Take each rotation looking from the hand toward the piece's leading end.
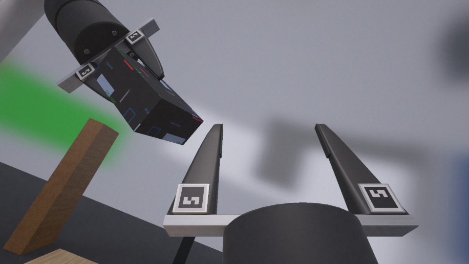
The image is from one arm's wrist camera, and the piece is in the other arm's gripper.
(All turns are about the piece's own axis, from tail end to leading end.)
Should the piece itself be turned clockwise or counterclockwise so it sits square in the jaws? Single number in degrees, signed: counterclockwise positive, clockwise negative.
16
